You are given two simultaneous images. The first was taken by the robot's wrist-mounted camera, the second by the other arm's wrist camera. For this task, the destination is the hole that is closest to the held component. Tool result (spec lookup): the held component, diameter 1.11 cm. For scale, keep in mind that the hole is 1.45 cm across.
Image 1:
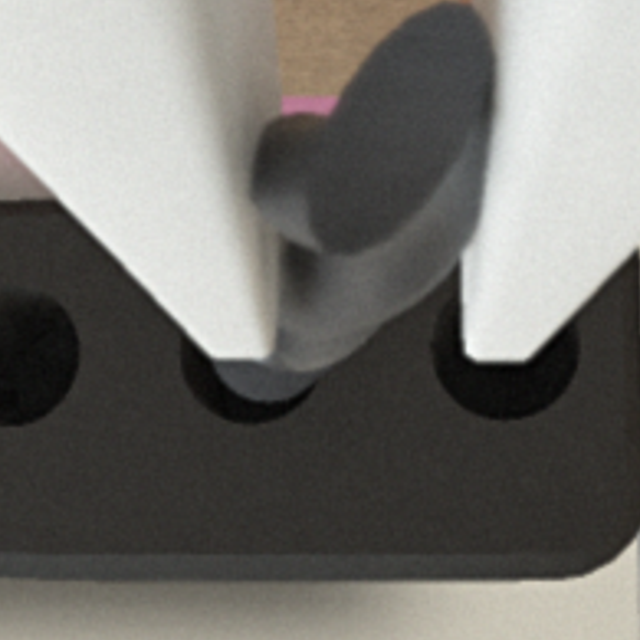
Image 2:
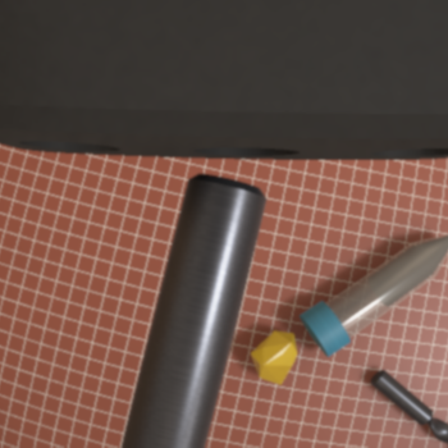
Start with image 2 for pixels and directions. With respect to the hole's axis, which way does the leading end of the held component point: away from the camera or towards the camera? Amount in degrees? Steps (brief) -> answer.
If it were straight, the held component would be seen about 88° from end-on
It's seen about 84° from end-on
Its tail end leans 88 - 84 = 4° towards the camera, so its leading end points away from the camera
Final answer: Away, 4 degrees

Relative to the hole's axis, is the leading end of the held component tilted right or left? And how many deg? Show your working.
Leading end at x=229, y=182
30 mm back along its center line: x=176, y=392
If it were straight, that would be at x=225, y=394
The difference has a component of 48.1 px left
At about 7.38 px/mm, that's 48.1 / 7.38 = 6.5 mm
Its tail end leans asin(6.5 / 30) = 13° that way, so its leading end points right
Final answer: Right, 13 degrees
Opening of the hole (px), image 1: x=251, y=351
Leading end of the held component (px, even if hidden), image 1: x=268, y=343
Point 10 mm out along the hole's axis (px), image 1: x=232, y=333
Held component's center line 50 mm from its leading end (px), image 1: x=309, y=274
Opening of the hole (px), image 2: x=246, y=152
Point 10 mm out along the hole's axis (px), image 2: x=245, y=225
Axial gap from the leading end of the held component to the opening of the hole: 4.1 mm
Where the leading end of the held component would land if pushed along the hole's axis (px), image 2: x=229, y=151
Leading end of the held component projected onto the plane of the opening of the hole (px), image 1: x=275, y=350
